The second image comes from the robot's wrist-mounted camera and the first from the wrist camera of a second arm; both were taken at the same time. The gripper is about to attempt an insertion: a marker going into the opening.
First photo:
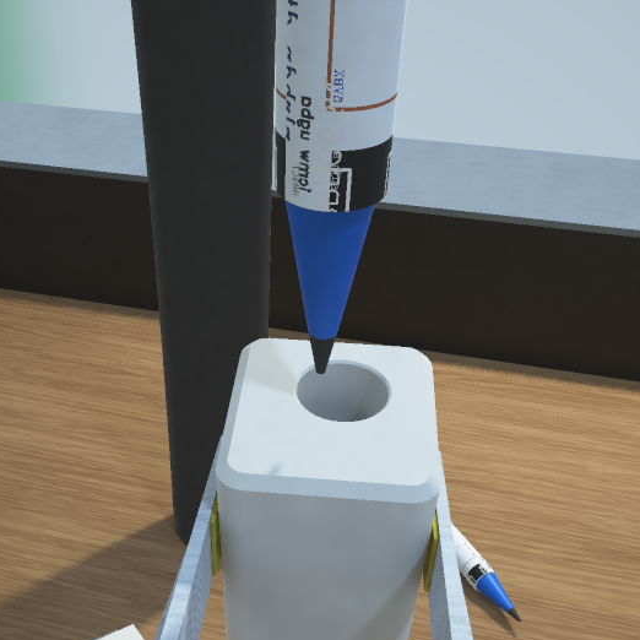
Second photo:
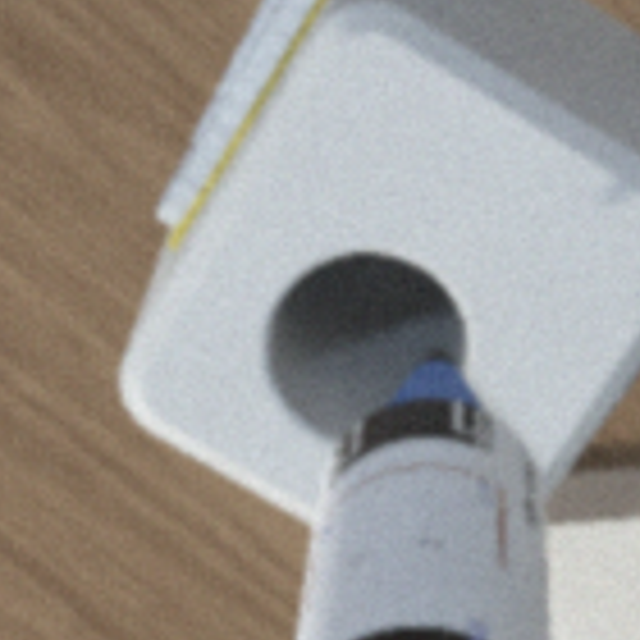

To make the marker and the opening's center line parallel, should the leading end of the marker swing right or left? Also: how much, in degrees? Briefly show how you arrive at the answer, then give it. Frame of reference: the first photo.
Leading end at x=320, y=371
50 mm back along its center line: x=337, y=79
If it were straight, that would be at x=337, y=79
The difference has a component of 0.0 px left
At about 7.36 px/mm, that's 0.0 / 7.36 = 0.0 mm
Its back end leans asin(0.0 / 50) = 0° that way
Answer: 0°
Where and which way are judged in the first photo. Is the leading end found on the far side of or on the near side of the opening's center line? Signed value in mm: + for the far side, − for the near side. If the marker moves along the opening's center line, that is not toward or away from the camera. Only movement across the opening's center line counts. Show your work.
The first photo: leading end at x=320, y=371, opening at x=342, y=389
The second photo: leading end at x=439, y=357, opening at x=368, y=351
Let g be the gap along the axis, d the offset away from the first photo's camera, and s the offset to the right in the first photo
s ≈ -4.2 mm
In the first photo it looks 2.9 mm out along the axis: 0.78 g + 0.63 d + 0.01 s = 2.9
In the second photo it looks -0.2 mm out along the axis: 0.31 g + 0.86 d - 0.39 s = -0.2
Solving: g = 7.8 mm, d = -4.9 mm
Answer: -4.9
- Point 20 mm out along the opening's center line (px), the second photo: x=359, y=429
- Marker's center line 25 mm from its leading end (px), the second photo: x=433, y=459
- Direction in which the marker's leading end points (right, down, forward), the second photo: [0.05, -0.45, 0.89]
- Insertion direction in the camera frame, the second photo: [0.05, -0.45, 0.89]
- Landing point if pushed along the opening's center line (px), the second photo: x=440, y=328
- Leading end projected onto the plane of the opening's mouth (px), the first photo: x=318, y=405
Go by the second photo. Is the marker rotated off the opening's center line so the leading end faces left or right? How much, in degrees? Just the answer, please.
0°
